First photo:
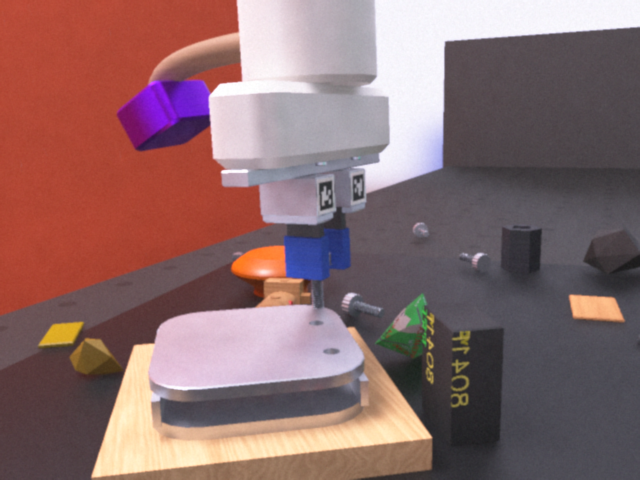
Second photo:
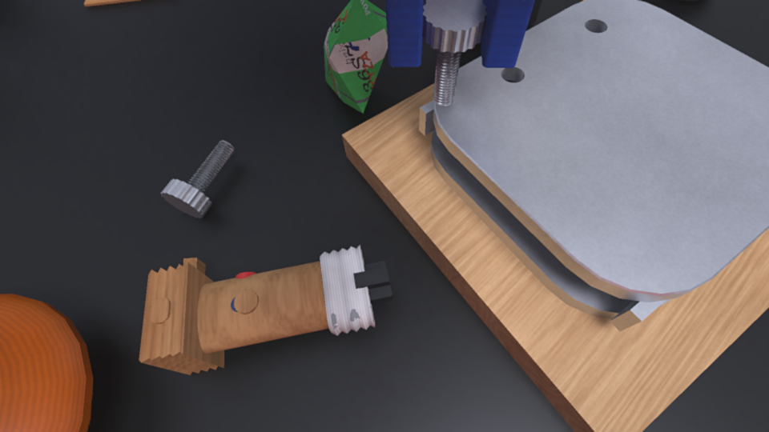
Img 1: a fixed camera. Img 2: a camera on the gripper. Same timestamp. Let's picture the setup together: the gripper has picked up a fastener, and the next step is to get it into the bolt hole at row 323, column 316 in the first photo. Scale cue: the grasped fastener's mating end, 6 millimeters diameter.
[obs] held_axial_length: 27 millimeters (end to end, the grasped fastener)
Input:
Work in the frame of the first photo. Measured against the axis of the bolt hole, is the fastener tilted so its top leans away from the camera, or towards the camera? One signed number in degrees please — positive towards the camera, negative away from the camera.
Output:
1
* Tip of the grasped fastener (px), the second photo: (443, 98)
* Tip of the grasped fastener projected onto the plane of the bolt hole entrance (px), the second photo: (443, 99)
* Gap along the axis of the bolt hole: 0 mm
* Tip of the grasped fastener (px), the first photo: (318, 307)

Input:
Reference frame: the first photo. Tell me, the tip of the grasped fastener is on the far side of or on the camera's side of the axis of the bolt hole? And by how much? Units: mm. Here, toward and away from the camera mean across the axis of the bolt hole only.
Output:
Far side, 23 mm

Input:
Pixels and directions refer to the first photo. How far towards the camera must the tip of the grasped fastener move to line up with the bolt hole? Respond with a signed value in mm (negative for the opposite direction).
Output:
23
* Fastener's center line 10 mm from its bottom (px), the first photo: (317, 287)

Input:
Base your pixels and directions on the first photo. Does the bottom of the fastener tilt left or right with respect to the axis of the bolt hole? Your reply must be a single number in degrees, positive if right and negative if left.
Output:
1
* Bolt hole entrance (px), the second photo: (512, 74)
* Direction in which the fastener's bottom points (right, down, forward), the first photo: [0.04, 0.98, 0.20]
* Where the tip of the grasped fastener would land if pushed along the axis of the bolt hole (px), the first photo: (318, 307)
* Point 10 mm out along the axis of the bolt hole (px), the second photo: (521, 44)
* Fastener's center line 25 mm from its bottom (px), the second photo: (453, 16)

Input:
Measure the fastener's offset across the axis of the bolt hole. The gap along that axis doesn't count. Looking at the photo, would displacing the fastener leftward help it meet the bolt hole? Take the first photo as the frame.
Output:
Yes
